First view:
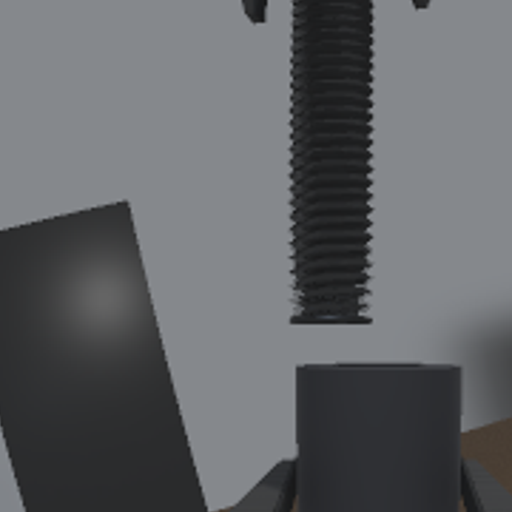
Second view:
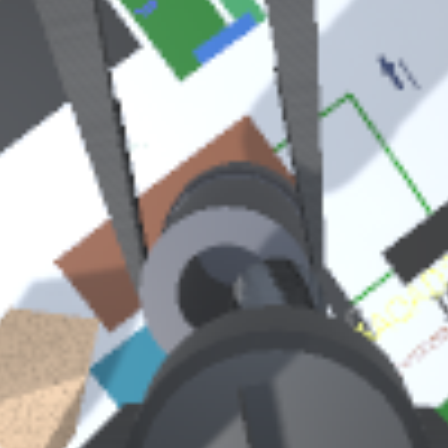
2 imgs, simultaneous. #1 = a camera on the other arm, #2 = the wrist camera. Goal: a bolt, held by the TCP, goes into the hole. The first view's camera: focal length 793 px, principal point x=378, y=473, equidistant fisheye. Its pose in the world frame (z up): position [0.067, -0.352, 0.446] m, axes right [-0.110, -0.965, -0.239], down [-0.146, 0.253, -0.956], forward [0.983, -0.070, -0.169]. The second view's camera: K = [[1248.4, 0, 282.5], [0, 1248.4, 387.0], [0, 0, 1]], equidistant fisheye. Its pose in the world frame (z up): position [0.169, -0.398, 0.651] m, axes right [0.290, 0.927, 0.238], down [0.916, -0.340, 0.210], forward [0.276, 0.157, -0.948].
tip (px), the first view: x=330, y=324
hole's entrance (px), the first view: x=378, y=365
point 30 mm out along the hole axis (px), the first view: x=378, y=202
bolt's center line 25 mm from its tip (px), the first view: x=331, y=190
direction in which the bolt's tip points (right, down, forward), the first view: [0.00, 0.99, 0.17]
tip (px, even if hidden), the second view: x=277, y=302
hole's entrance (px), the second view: x=226, y=293
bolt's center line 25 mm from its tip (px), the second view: x=277, y=335
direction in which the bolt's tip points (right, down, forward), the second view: [0.00, -0.26, 0.96]
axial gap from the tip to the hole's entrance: 7.6 mm
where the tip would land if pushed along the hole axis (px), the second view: x=277, y=293
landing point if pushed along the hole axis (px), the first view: x=331, y=365
